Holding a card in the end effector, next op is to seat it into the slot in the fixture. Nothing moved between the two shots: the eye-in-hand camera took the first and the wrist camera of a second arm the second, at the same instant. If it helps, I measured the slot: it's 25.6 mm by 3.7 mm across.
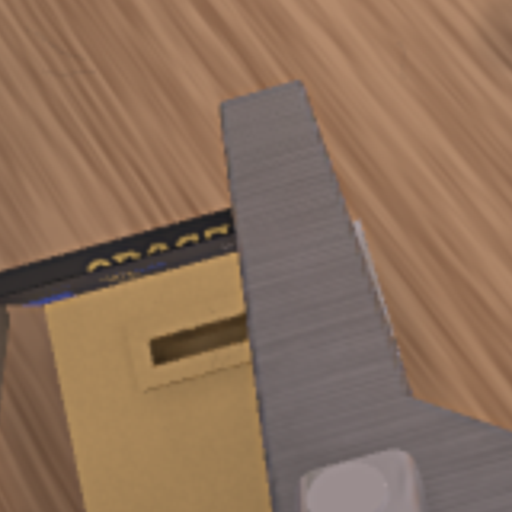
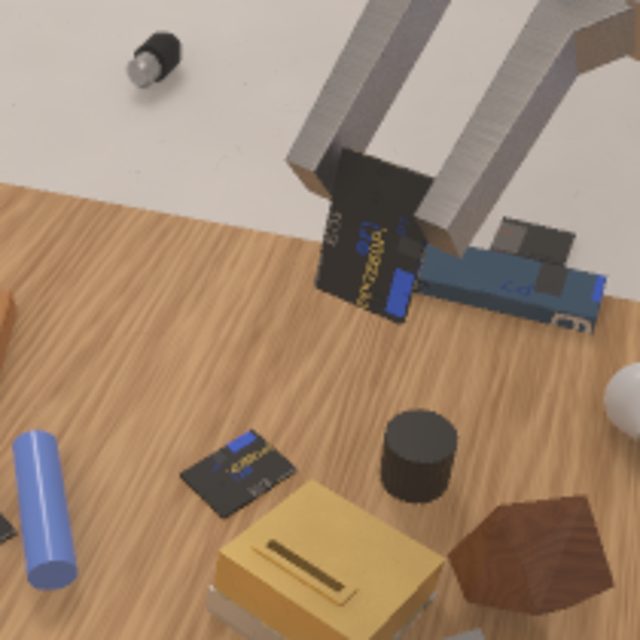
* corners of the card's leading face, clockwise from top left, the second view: [313, 287], [318, 285], [405, 323], [401, 326]
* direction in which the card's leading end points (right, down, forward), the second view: [-0.17, 0.83, 0.53]
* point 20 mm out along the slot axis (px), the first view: [214, 317]
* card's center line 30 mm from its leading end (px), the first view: [111, 255]
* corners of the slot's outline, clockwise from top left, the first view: [147, 340], [311, 294], [318, 320], [153, 365]
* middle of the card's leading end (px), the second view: [358, 305]
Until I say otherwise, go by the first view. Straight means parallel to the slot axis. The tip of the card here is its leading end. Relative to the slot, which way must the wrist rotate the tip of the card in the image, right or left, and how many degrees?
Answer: Right, 4 degrees
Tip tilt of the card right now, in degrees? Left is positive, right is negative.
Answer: +4°
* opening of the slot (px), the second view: [304, 565]
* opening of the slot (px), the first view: [232, 330]
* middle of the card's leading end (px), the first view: [149, 264]
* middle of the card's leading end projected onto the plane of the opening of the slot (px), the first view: [245, 335]
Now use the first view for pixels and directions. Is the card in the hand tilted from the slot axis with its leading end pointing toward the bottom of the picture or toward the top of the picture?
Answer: up
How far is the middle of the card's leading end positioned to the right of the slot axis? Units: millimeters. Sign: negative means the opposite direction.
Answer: +2.0
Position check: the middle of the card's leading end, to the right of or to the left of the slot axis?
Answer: right
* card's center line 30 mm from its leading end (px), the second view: [389, 173]
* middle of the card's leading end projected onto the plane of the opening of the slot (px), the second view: [302, 559]
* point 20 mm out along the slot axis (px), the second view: [316, 512]
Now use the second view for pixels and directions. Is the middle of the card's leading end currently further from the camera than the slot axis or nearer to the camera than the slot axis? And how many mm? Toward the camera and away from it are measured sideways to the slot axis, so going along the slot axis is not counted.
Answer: further, 1.9 mm
